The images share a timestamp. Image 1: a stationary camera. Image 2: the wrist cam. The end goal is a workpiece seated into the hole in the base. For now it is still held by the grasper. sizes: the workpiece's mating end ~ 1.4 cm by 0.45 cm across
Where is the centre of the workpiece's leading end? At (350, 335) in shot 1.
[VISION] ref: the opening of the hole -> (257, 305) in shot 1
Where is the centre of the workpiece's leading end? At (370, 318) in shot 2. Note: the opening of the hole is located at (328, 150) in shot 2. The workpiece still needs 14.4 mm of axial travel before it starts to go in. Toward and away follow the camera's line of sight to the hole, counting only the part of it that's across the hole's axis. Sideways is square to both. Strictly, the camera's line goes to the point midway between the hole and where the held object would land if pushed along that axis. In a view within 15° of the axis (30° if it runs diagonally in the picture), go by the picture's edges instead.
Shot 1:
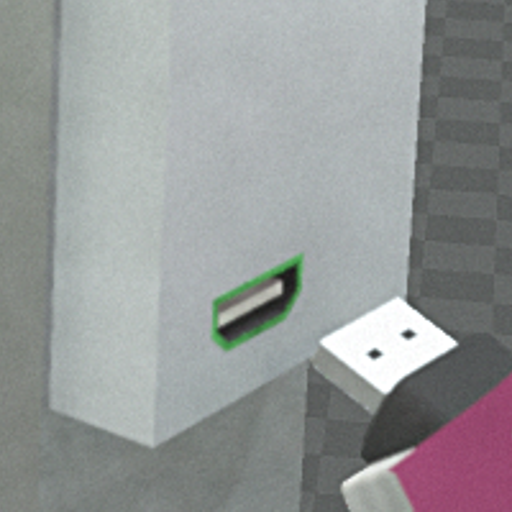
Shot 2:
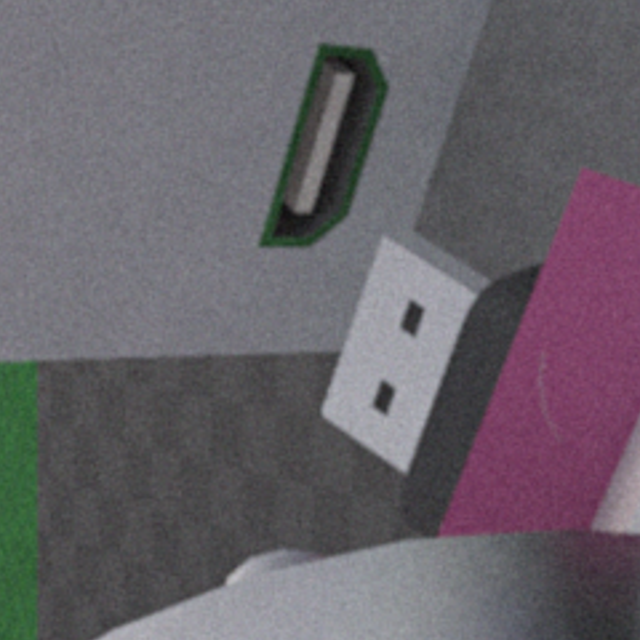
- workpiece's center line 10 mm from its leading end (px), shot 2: (485, 395)
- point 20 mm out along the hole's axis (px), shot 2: (470, 299)
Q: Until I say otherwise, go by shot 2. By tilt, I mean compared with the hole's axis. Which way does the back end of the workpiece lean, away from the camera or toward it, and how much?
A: Away from the camera, 17 degrees.
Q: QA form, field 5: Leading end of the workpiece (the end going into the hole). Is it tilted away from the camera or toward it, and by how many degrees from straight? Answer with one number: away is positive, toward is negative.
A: -17°
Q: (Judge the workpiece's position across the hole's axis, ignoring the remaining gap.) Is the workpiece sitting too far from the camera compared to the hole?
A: Yes
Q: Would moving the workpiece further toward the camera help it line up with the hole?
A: Yes
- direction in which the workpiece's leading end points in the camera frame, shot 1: [-0.72, -0.53, 0.45]
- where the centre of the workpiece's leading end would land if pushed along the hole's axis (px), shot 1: (230, 295)
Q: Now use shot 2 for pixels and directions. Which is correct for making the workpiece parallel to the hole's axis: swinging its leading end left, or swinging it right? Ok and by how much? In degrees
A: right, 13 deg
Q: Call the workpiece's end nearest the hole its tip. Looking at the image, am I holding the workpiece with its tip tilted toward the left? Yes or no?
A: Yes
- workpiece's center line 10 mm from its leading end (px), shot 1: (428, 396)
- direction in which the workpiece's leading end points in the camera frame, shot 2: [-0.79, -0.51, 0.33]
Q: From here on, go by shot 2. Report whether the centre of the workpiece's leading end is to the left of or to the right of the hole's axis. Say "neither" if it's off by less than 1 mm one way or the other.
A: left
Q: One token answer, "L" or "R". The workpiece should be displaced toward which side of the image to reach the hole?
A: R
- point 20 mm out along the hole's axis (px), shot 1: (424, 361)
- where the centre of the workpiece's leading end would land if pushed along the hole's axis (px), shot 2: (275, 210)
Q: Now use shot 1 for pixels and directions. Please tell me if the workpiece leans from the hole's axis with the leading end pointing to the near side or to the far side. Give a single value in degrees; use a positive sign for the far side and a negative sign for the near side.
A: -10
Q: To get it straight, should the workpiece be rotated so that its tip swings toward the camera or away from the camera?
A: Away from the camera
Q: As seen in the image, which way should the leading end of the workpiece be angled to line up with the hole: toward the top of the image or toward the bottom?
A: bottom
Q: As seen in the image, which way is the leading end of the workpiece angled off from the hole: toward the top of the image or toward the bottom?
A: top
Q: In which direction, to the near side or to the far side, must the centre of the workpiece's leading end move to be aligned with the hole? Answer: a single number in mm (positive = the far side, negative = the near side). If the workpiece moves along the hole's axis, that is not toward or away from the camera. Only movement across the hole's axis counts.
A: 5.8
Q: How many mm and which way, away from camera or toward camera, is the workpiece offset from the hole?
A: 5.8 mm toward the camera.
